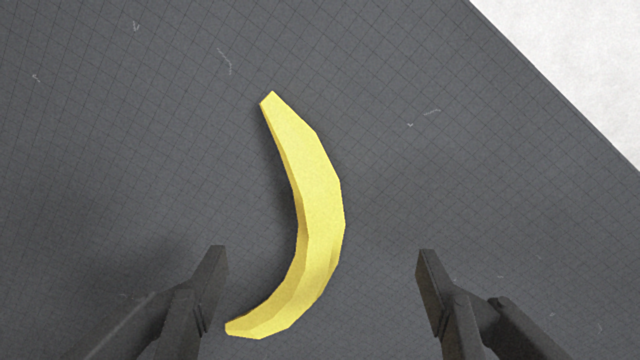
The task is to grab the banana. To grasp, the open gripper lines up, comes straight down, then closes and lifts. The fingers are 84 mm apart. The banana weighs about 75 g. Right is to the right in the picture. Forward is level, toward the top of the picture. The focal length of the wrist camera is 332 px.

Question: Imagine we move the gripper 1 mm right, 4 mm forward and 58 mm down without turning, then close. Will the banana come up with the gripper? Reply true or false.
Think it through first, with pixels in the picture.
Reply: Open fingertips: (253, 185) and (395, 187)
Their height above the table: 4 mm
Way in: clear.
The fingers overlap it by 20 mm from their tips.
Width at the pads: 28 mm
Once gripped, the pads press on it about 5° from head-on.
Weight: about 75 g
Center of mass: (298, 254), 49 mm horizontally from the middle of where it's gripped
The pads can hold that.
Answer: true

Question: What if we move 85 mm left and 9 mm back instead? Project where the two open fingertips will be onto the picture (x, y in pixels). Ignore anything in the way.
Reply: (45, 272) and (227, 275)

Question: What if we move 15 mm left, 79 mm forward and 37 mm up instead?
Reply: (79, 109) and (439, 114)

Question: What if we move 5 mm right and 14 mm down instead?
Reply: (244, 238) and (419, 241)

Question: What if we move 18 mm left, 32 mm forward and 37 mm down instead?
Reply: (202, 157) and (372, 160)

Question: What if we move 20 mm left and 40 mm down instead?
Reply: (210, 208) and (363, 211)

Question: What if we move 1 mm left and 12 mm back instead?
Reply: (229, 279) and (412, 282)
